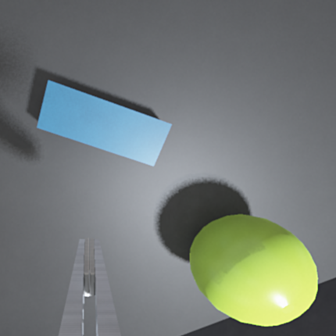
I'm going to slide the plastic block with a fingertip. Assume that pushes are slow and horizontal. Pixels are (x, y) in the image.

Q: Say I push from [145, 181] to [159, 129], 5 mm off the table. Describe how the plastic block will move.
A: It slides, and turns counterclockwise by about 30° (seen from above).
